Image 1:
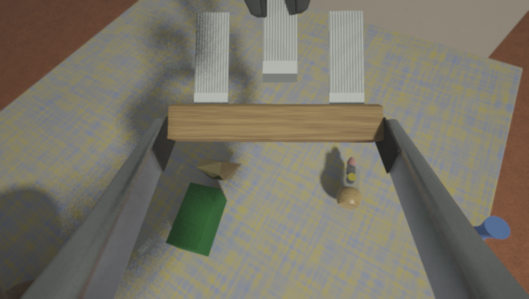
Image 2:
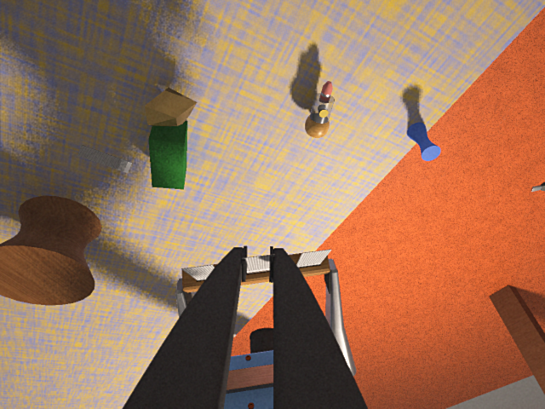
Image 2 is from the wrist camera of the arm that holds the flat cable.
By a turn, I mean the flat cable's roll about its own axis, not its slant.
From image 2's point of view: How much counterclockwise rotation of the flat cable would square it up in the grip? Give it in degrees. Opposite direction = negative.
-8.2
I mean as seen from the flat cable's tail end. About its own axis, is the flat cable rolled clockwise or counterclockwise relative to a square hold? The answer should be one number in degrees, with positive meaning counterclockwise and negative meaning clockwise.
8.2
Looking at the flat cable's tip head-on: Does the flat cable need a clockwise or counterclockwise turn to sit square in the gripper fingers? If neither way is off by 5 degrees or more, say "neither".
counterclockwise
